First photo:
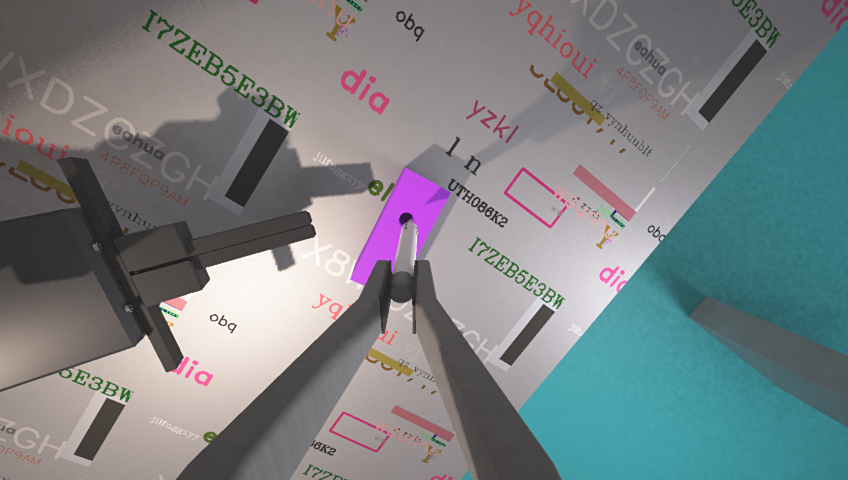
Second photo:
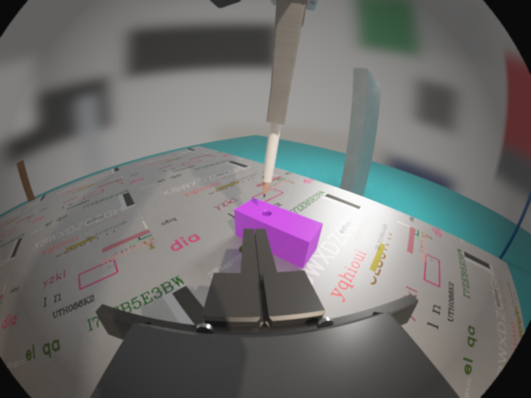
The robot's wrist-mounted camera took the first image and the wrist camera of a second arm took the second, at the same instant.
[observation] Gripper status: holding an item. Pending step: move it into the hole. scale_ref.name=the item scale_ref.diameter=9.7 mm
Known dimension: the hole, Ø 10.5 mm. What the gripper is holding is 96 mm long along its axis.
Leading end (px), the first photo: (410, 219)
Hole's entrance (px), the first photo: (406, 219)
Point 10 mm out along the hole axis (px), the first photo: (407, 222)
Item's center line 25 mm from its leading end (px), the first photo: (409, 231)
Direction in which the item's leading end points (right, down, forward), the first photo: [0.00, -0.36, 0.93]
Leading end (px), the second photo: (263, 197)
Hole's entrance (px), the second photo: (266, 212)
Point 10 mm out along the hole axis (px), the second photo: (266, 205)
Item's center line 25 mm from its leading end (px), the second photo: (267, 177)
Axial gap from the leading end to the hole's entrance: 17 mm
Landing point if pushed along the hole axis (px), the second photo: (263, 211)
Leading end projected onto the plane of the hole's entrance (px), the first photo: (409, 215)

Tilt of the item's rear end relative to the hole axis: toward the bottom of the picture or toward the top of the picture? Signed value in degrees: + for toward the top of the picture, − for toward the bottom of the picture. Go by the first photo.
-7

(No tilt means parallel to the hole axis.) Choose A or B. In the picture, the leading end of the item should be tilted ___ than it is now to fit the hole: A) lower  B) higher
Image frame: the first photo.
A

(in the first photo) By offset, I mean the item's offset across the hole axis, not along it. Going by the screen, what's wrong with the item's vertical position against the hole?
It's high

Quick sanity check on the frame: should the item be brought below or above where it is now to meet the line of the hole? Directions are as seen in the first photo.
Below

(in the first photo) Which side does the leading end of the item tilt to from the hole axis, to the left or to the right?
Right
